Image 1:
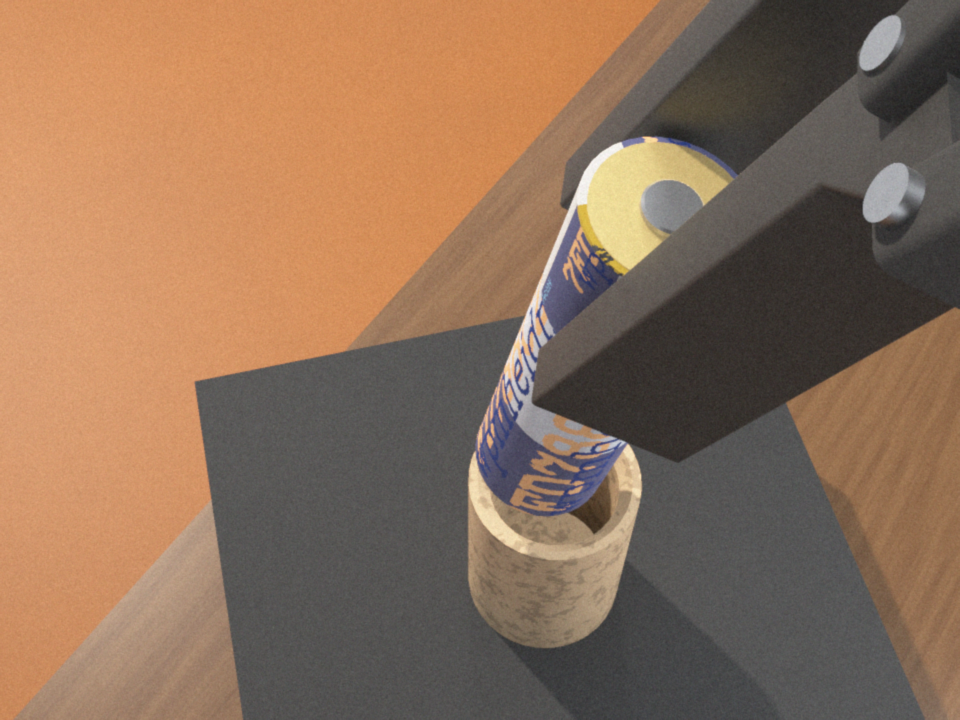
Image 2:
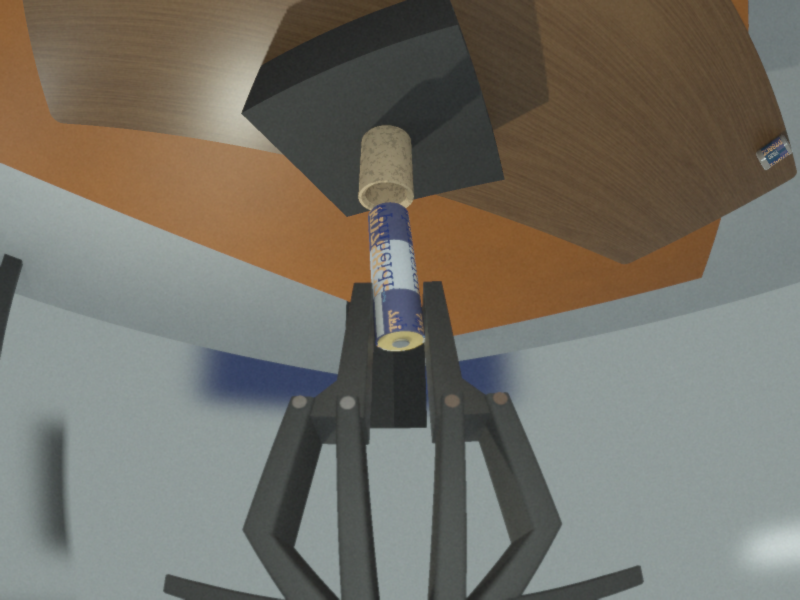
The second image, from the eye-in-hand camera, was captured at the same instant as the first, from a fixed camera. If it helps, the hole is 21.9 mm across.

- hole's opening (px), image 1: (554, 479)
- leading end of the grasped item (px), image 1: (539, 454)
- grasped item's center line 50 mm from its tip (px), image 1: (622, 301)
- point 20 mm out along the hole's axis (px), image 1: (562, 419)
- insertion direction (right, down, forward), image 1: [-0.01, 0.54, 0.84]
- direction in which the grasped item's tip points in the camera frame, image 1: [-0.16, 0.45, 0.88]
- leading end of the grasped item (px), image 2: (388, 216)
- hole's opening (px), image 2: (386, 197)
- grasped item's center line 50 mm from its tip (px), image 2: (396, 299)
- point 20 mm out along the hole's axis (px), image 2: (386, 230)
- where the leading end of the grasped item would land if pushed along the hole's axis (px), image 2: (388, 200)
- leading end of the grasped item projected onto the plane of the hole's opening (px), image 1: (537, 483)
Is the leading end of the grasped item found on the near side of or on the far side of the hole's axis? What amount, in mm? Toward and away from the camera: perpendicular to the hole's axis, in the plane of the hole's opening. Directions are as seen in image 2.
far side, 3 mm
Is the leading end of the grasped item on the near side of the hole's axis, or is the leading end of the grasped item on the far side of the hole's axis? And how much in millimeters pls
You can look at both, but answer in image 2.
far side, 3 mm
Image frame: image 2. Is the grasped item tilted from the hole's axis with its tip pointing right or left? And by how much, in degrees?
left, 4 degrees
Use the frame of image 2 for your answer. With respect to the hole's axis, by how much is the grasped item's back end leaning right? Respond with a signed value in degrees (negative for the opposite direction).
4
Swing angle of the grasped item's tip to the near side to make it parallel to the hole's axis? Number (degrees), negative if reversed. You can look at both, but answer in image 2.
10
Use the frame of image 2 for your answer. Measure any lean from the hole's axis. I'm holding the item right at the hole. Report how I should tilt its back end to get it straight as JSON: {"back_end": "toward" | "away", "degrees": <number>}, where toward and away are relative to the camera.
{"back_end": "away", "degrees": 10}
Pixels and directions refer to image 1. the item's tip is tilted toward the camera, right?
no
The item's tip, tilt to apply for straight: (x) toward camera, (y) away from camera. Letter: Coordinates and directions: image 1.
x
